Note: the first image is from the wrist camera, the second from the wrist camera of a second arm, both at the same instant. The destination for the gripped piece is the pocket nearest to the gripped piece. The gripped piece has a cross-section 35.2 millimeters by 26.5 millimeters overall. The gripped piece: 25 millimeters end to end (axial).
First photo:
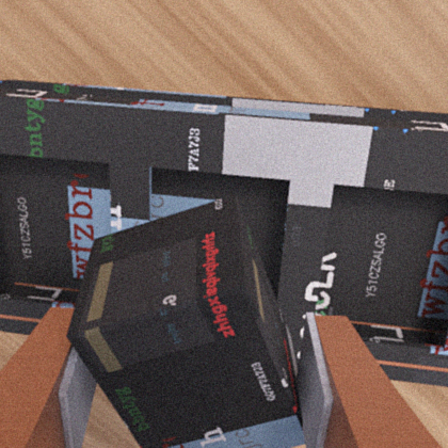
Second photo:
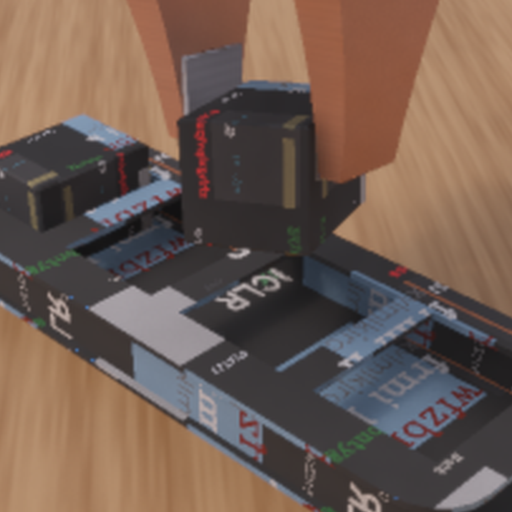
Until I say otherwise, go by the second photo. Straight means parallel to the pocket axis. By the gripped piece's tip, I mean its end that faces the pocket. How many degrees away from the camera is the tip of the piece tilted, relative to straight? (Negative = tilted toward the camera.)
-11°
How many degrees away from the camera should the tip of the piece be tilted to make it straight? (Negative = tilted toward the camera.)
11°
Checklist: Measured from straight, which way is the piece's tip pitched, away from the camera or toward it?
The tip is pitched 11° toward the camera.
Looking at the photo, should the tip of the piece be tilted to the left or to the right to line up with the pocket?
To the left.
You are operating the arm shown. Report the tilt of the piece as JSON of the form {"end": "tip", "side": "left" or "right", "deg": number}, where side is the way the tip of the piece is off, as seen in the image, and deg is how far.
{"end": "tip", "side": "right", "deg": 2}
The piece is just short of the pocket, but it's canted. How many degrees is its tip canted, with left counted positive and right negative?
-2°
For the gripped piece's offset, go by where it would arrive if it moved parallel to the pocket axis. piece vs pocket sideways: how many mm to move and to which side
3.0 mm, right
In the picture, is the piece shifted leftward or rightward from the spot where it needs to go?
It's shifted leftward.
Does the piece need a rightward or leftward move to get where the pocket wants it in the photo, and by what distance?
Rightward, 3.0 mm
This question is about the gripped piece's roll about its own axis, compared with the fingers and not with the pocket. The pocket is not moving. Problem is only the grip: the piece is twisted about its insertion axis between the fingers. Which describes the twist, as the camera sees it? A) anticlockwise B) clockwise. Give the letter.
A
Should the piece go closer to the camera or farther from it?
Farther
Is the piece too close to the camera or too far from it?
Too close
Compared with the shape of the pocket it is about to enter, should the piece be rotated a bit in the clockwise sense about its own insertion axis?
Yes
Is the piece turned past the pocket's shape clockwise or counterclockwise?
counterclockwise
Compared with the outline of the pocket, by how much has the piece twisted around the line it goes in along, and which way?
Anticlockwise, 22°.
